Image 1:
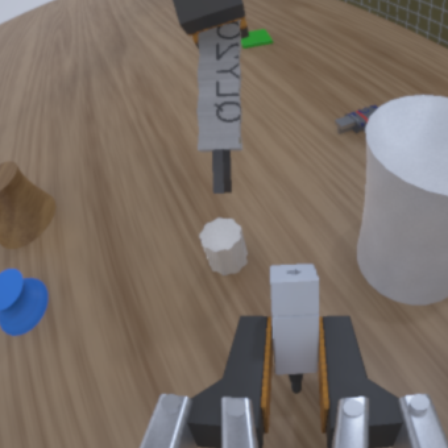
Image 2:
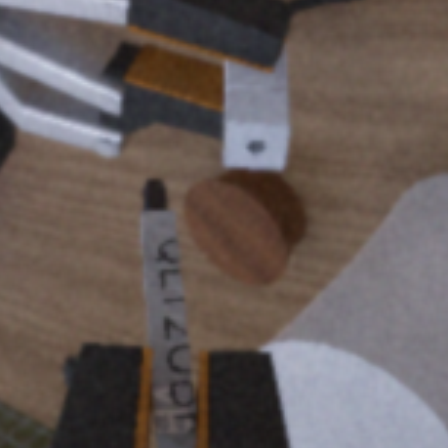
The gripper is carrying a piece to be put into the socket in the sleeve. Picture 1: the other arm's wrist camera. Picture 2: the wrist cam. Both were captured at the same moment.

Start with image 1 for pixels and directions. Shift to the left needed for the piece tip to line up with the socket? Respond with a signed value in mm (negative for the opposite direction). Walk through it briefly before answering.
Tip at (222, 193), socket at (293, 271)
Gap along the axis ≈ 24.5 mm
Pushed straight in, it lands at (229, 302)
Its miss has a component of 64.8 px to the left
Scale that way ≈ 4.1 px/mm
Offset = 64.8 / 4.1 = 15.8 mm
So: -15.8
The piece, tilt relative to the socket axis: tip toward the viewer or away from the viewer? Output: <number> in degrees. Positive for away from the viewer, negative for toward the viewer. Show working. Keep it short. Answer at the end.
If it were straight, the piece would be seen about 81° from end-on
It's seen about 89° from end-on
Its back end leans 89 - 81 = 8° away from the viewer, so its tip points toward the viewer
So: -8
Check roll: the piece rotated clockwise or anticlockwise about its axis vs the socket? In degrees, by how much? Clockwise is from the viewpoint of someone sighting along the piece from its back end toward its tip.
Hard to tell from this view: probably between 8° clockwise and 25° anticlockwise. I'd look again from closer, or from another side.
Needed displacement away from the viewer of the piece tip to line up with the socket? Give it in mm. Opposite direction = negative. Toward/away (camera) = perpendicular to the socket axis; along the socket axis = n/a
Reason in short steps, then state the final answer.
Image 1: tip at (222, 193), socket at (293, 271)
Image 2: tip at (154, 185), socket at (256, 147)
Let g be the gap along the axis, d the offset away from image 1's camera, and s the offset to the right in image 1
s ≈ -15.8 mm
In image 1 it looks 16.2 mm out along the axis: 0.93 g + 0.35 d + 0.03 s = 16.2
In image 2 it looks -16.3 mm across the axis (right is positive): 1.0 d - 0.08 s = -16.3
Solving: g = 24.5 mm, d = -17.6 mm
So: 17.6
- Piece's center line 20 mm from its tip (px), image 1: (220, 97)
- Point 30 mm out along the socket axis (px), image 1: (290, 158)
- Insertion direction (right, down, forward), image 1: [0.02, 0.99, 0.16]
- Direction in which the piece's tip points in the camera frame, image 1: [0.03, 1.00, 0.03]
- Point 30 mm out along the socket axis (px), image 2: (258, 274)
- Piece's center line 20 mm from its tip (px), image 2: (163, 288)
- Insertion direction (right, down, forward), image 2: [0.05, -0.65, 0.76]
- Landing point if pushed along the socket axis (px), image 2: (164, 83)
